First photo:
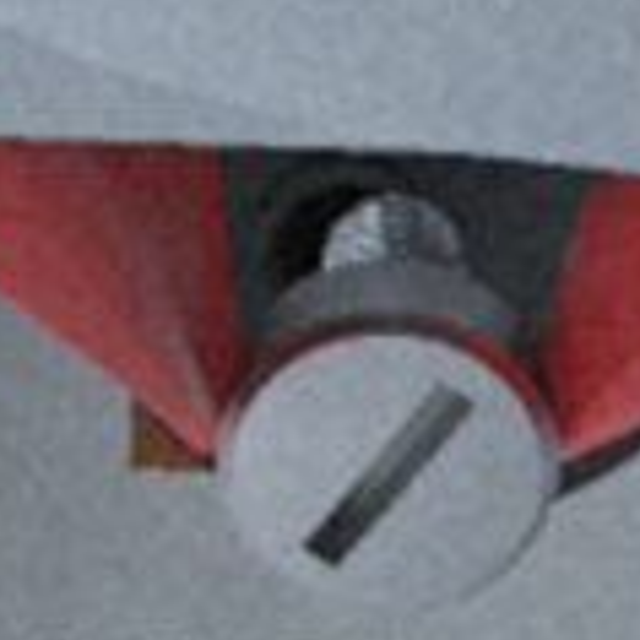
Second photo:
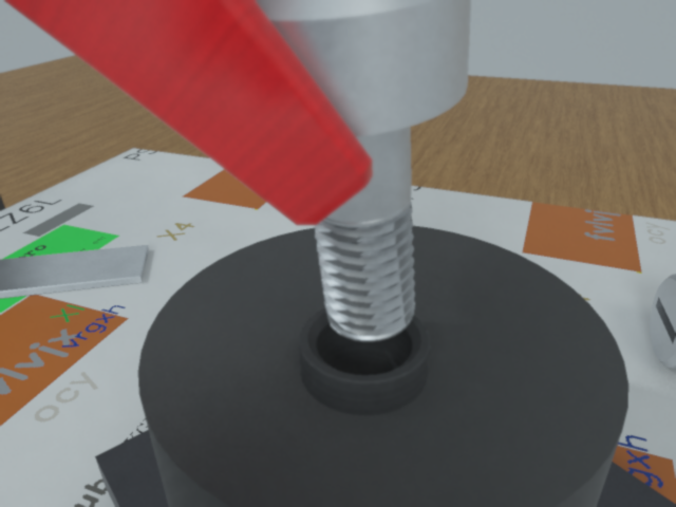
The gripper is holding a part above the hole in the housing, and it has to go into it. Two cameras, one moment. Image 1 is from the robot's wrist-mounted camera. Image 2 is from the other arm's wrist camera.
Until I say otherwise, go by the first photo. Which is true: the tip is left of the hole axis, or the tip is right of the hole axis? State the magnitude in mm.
Right, 7 mm
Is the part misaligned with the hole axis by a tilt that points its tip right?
Yes
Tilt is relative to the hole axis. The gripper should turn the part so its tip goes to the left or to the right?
So the tip goes to the left.
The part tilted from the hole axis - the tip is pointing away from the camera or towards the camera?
Away
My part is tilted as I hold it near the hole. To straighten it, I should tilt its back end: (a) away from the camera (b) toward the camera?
a
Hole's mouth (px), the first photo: (347, 254)
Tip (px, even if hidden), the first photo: (395, 255)
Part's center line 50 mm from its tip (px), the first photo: (389, 401)
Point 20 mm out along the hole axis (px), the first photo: (362, 312)
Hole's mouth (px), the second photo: (364, 336)
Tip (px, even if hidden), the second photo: (370, 312)
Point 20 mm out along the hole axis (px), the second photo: (365, 255)
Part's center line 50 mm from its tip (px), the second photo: (351, 95)
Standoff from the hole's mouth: 1 mm
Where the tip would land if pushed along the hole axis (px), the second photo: (370, 317)
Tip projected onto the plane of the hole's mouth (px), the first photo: (394, 251)
